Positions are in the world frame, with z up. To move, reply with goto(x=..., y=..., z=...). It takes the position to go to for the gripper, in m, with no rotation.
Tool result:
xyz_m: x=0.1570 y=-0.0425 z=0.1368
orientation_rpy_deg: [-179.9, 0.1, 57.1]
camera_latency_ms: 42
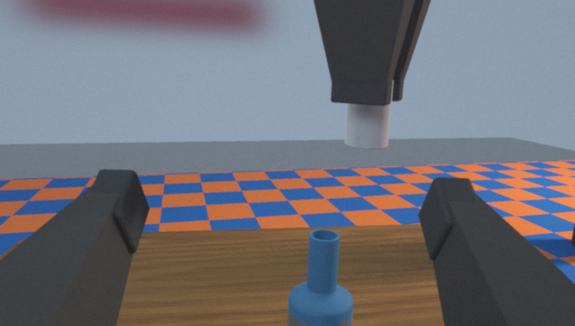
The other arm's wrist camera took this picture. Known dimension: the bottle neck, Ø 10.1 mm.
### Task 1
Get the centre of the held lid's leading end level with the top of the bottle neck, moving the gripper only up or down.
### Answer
goto(x=0.1570, y=-0.0425, z=0.1090)
